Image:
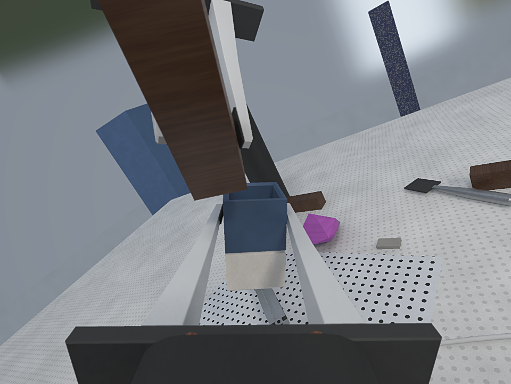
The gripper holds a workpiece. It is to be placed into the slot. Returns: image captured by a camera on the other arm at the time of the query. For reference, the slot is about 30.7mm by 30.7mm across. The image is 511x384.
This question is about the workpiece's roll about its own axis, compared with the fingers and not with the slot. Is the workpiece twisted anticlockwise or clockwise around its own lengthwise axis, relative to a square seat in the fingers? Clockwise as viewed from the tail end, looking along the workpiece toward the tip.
Clockwise

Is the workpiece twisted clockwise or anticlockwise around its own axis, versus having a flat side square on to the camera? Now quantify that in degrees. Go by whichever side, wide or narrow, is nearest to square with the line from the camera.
Clockwise, 9 degrees

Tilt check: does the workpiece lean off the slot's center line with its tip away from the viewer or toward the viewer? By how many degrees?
Away, 31 degrees

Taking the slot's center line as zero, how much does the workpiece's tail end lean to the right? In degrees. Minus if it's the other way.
-10

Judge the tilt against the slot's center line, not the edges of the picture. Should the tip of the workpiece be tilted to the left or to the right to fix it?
The tip should be tilted to the left.

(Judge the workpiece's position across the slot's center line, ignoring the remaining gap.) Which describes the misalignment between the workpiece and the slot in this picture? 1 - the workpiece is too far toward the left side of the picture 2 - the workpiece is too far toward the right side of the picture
1

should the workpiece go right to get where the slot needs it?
yes

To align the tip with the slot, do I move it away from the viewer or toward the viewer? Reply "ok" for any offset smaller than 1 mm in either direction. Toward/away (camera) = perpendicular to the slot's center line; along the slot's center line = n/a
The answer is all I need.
Away

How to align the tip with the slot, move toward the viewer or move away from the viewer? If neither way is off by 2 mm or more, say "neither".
Away
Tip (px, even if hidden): (219, 177)
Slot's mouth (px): (252, 190)
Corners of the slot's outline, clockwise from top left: (228, 184), (272, 183), (280, 197), (228, 199)
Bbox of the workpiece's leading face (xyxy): [196, 156, 245, 200]
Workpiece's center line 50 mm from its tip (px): (186, 81)
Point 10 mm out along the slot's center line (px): (252, 175)
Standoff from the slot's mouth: 18.8 mm
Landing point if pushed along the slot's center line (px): (221, 213)
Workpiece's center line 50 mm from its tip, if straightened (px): (214, 66)
